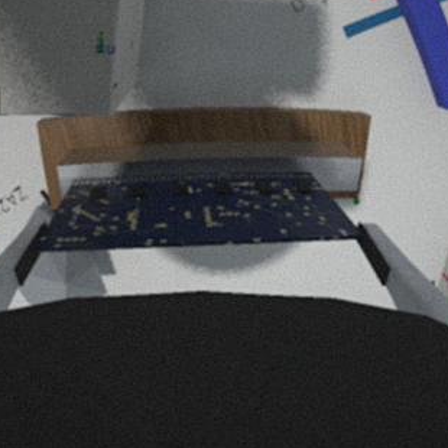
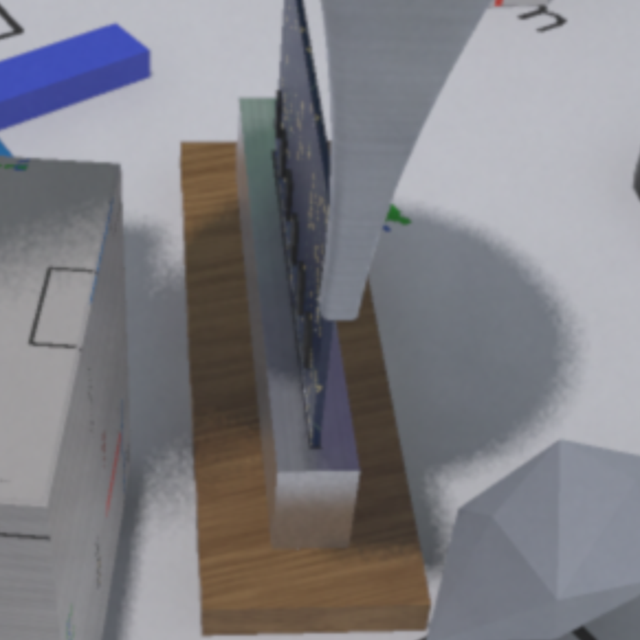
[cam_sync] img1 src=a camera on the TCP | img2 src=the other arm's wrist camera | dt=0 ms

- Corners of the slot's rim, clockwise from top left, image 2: [271, 154], [281, 154], [320, 442], [308, 442]
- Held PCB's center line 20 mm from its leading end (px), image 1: [197, 199]
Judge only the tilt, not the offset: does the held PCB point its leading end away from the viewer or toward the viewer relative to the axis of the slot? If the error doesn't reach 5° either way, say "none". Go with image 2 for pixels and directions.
none
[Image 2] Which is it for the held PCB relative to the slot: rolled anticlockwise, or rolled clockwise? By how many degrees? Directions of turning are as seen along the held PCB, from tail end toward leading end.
0°
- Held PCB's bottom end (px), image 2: [294, 281]
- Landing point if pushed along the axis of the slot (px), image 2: [294, 281]
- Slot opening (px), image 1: [193, 176]
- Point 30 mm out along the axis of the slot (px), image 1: [199, 212]
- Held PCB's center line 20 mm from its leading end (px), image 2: [300, 199]
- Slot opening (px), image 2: [293, 281]
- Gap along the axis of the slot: 0 mm
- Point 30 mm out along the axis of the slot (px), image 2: [303, 156]
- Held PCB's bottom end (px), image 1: [193, 176]
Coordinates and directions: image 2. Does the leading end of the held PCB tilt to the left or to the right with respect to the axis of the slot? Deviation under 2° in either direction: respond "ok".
ok
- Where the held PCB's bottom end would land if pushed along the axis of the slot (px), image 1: [193, 176]
